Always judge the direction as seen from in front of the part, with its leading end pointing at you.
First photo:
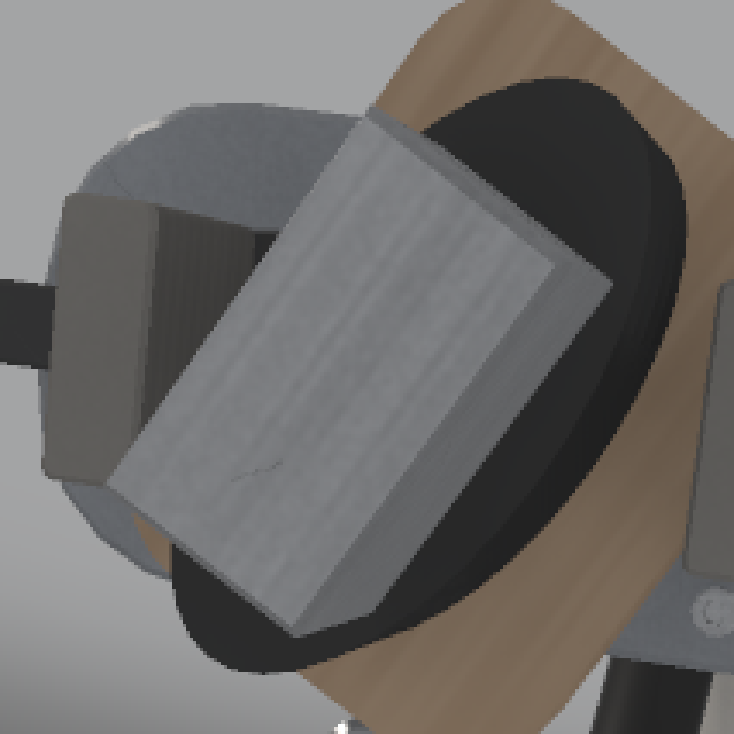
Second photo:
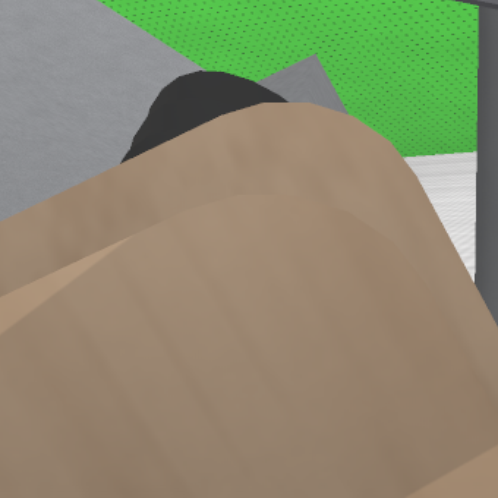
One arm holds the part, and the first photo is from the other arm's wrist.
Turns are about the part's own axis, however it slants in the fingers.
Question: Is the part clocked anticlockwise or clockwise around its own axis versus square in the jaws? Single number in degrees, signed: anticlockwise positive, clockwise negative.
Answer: -30
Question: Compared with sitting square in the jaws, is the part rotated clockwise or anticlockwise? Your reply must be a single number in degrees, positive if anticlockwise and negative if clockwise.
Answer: -30
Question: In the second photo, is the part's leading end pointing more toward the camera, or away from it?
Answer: Away
